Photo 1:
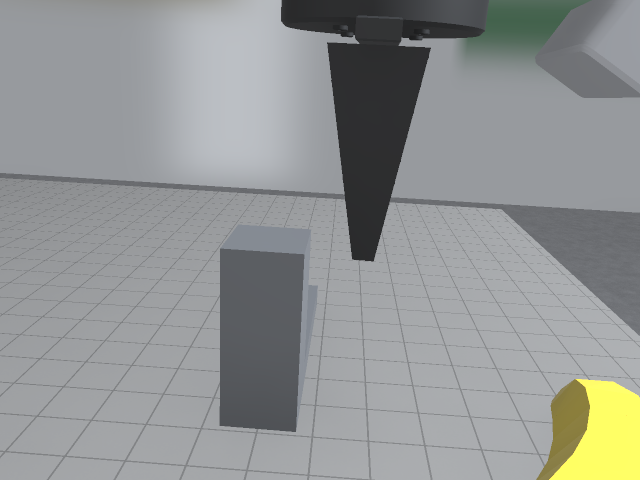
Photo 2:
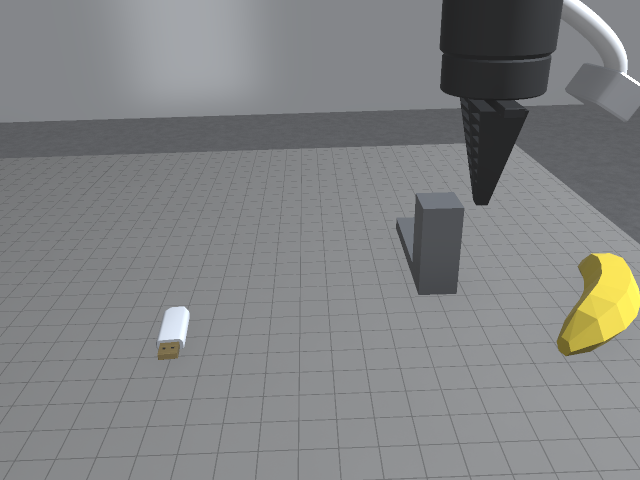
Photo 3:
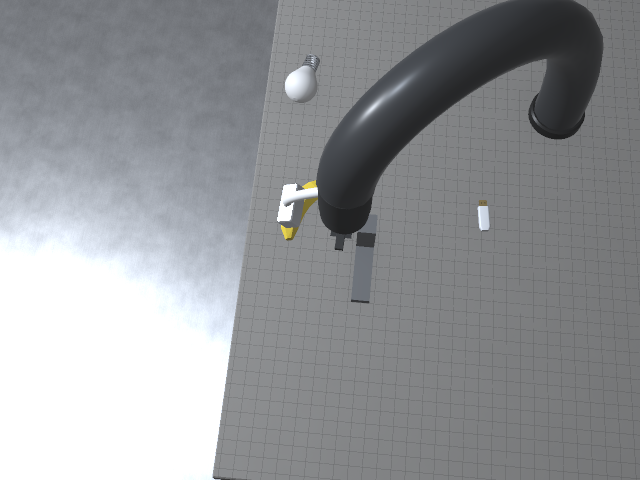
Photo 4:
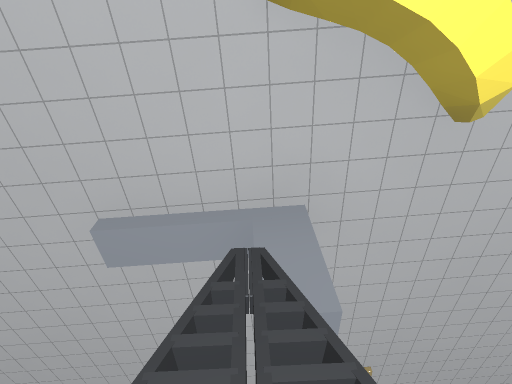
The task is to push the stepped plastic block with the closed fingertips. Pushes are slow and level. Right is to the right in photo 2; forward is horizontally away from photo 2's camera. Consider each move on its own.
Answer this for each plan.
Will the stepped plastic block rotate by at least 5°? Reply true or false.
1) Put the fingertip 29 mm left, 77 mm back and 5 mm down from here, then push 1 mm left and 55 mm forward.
false
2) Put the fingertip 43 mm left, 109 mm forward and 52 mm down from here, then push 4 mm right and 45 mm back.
false
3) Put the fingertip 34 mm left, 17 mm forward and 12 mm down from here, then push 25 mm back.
false
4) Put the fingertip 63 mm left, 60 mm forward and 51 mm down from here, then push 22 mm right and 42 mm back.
true
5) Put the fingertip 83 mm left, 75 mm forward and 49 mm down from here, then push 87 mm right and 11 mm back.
true
